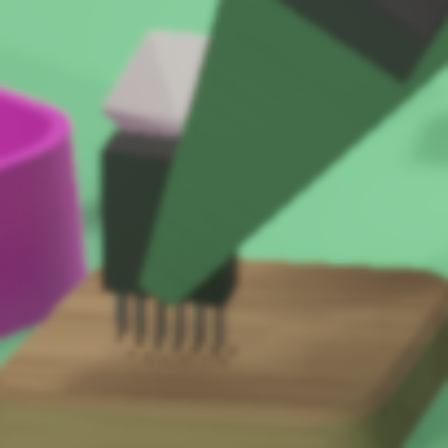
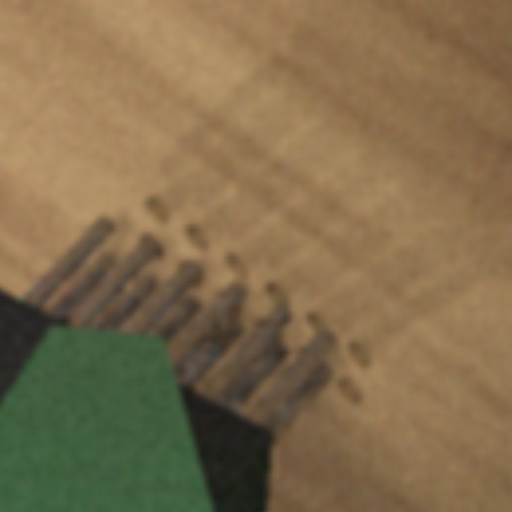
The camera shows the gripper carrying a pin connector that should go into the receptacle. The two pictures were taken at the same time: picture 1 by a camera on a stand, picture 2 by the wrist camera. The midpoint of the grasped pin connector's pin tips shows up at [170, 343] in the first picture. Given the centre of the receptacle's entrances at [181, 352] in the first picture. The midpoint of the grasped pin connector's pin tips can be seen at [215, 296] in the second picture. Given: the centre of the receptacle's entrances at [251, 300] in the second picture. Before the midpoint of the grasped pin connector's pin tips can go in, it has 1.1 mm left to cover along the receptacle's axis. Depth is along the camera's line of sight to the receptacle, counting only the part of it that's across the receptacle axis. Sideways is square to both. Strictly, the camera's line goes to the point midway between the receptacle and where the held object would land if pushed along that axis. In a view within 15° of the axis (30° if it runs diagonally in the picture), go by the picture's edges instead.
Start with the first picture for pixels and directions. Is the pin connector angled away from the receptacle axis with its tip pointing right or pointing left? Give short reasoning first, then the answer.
Tip at [170, 343]
20 mm back along its center line: [168, 199]
If it were straight, that would be at [154, 192]
The difference has a component of 13.8 px right
At about 7.98 px/mm, that's 13.8 / 7.98 = 1.7 mm
Its tail end leans asin(1.7 / 20) = 5° that way, so its tip points left
=> left
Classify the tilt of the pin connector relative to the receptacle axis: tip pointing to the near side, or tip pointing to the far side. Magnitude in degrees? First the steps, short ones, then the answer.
If it were straight, the pin connector would be seen about 67° from end-on
It's seen about 61° from end-on
Its tail end leans 67 - 61 = 6° to the near side, so its tip points to the far side
=> far side, 6°
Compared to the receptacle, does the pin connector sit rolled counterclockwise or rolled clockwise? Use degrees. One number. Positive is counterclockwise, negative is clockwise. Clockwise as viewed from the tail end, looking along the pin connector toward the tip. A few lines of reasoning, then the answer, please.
Across its tip, its midline runs from [122, 336] to [218, 350]
Matched to the receptacle, that would run from [123, 334] to [217, 352]
So it's rolled about 5° counterclockwise
=> 5
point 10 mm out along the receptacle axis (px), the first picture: [173, 276]
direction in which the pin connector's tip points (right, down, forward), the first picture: [0.01, 0.97, 0.25]
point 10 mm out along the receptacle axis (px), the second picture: [114, 409]
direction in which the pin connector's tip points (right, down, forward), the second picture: [0.53, -0.64, 0.56]
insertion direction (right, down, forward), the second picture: [0.62, -0.53, 0.58]
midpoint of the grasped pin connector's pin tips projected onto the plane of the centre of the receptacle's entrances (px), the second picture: [229, 285]
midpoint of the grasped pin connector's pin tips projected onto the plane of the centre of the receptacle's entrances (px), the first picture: [171, 351]
